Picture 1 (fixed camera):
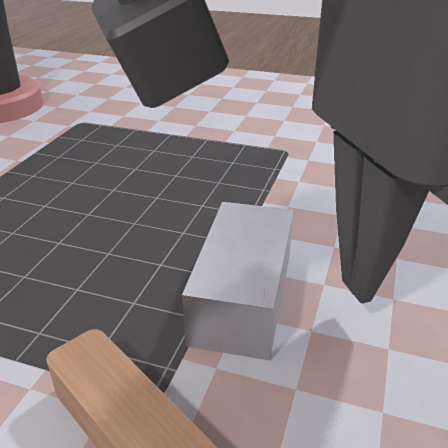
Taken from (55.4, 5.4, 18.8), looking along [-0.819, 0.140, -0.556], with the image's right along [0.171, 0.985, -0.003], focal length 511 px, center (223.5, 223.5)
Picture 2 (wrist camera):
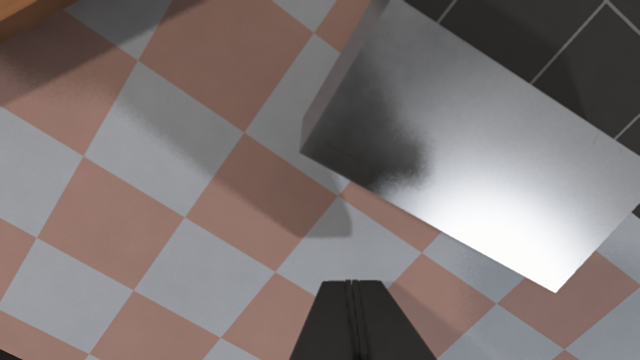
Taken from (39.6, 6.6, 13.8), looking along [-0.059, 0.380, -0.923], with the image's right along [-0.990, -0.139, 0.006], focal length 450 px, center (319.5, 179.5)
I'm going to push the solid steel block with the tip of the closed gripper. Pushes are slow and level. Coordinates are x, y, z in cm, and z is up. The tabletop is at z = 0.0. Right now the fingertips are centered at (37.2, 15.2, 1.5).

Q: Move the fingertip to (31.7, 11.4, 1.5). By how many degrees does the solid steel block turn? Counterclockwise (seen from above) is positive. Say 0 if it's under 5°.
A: 27

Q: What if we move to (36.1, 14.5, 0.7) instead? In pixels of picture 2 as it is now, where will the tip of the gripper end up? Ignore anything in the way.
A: (386, 257)

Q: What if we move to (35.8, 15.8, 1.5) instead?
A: (391, 303)

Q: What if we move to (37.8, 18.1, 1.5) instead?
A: (322, 352)
